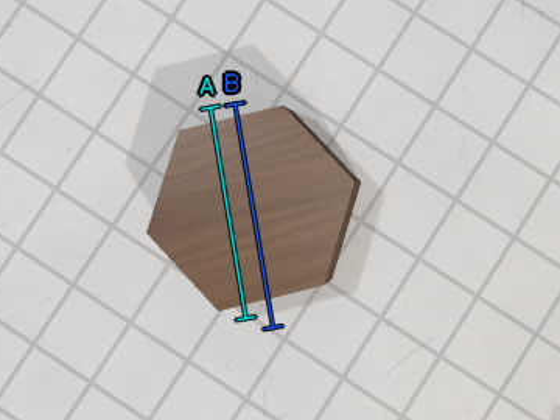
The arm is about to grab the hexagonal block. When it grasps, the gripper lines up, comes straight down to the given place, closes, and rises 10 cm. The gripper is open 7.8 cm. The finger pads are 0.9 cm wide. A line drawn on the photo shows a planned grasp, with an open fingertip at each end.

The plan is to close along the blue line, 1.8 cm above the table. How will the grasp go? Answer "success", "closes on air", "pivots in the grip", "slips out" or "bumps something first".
closes on air
